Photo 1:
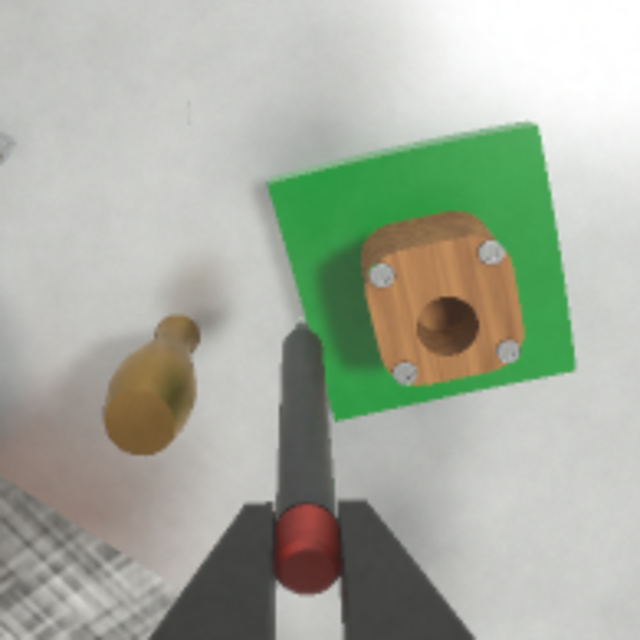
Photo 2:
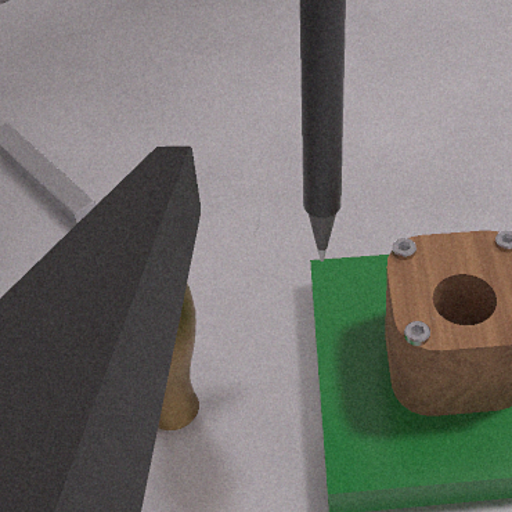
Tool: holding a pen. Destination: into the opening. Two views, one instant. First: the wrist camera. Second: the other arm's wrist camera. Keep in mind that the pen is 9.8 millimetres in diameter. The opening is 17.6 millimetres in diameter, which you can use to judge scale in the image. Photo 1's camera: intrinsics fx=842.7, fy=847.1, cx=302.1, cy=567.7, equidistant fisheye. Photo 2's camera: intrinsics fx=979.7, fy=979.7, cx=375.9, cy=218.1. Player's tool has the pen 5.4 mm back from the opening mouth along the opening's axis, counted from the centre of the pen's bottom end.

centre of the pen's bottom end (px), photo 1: (301, 319)
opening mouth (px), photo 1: (447, 326)
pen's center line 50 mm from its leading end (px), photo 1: (303, 391)
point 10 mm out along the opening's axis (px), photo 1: (452, 339)
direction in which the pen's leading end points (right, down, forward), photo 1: [-0.01, -0.57, 0.82]
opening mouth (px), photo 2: (464, 299)
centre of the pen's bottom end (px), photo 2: (322, 259)
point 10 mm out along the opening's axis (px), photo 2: (467, 276)
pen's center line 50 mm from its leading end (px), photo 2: (322, 124)
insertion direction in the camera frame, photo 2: [-0.01, 0.67, 0.75]
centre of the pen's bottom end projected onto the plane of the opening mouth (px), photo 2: (322, 272)
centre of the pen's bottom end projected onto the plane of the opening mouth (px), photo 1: (302, 313)

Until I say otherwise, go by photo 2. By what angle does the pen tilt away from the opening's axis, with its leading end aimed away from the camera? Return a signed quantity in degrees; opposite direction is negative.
-1

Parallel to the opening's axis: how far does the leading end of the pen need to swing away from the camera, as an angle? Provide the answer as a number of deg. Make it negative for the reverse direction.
+1

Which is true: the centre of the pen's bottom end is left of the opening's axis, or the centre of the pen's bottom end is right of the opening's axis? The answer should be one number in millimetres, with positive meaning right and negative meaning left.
-39.5

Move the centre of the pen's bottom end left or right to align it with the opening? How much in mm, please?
right, 39.5 mm

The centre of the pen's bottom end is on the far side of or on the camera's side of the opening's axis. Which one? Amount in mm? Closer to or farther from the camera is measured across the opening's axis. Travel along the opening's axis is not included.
far side, 7.7 mm

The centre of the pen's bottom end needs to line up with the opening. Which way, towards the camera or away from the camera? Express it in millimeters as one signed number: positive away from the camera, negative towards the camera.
-7.7
